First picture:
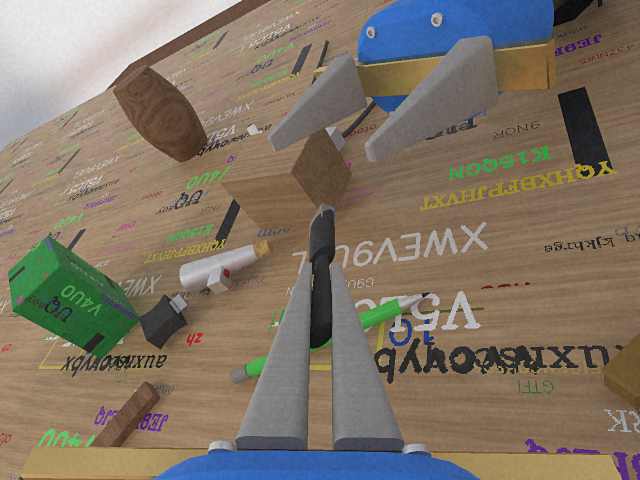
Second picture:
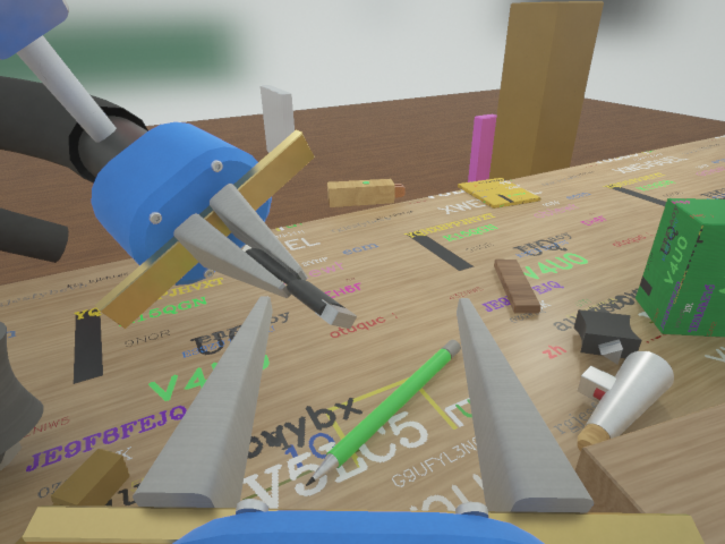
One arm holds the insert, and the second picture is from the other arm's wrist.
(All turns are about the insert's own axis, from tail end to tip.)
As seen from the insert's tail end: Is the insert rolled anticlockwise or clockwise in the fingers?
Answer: clockwise
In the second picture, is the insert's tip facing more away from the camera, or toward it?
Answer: toward
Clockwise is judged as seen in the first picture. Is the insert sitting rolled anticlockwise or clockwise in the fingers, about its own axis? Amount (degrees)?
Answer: 25° clockwise
